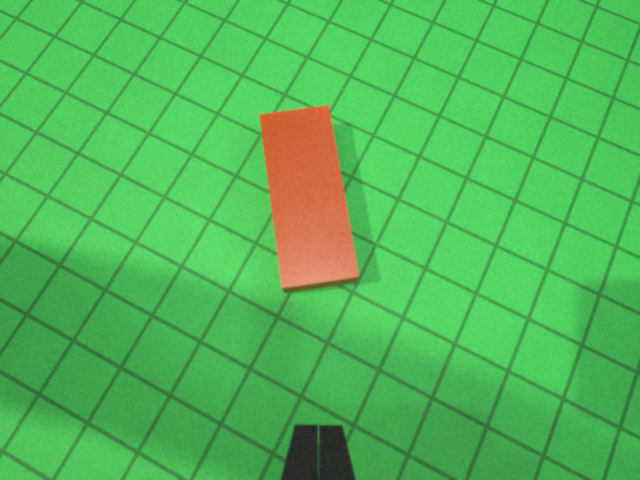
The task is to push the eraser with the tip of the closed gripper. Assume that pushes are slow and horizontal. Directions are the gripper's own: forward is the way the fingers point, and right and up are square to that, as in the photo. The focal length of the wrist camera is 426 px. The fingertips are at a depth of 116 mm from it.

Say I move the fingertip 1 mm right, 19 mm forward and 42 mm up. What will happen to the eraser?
It slides along with almost no turn.

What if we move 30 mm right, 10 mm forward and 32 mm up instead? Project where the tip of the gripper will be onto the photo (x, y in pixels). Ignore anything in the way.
(425, 317)
